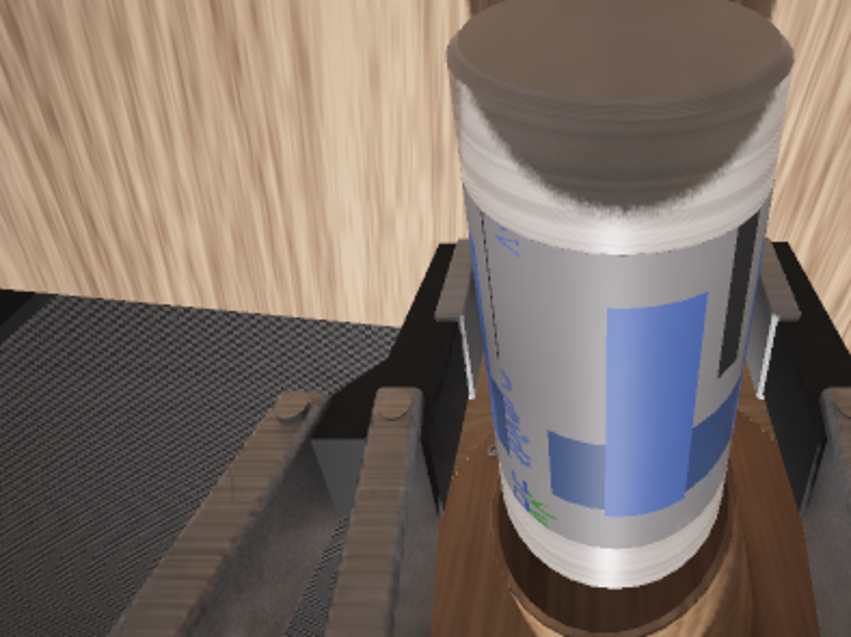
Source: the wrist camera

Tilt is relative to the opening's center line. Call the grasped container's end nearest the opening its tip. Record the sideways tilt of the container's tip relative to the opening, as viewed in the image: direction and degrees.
Left, 11°
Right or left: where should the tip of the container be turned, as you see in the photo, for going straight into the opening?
right
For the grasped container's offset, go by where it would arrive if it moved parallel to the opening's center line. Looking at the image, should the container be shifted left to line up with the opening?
Yes
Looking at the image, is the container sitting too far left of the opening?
No
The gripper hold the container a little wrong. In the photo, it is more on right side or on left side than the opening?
Right side
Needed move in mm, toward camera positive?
-1 mm
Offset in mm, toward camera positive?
1 mm
